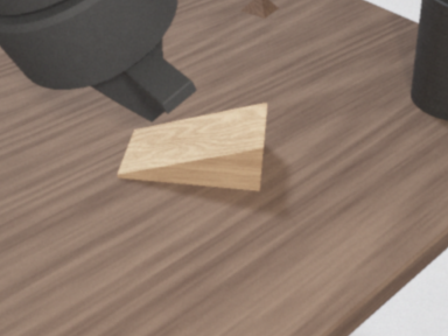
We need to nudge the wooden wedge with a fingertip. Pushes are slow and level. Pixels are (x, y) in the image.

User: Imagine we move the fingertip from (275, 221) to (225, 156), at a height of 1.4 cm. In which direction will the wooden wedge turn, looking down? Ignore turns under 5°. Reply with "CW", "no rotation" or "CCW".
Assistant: CCW
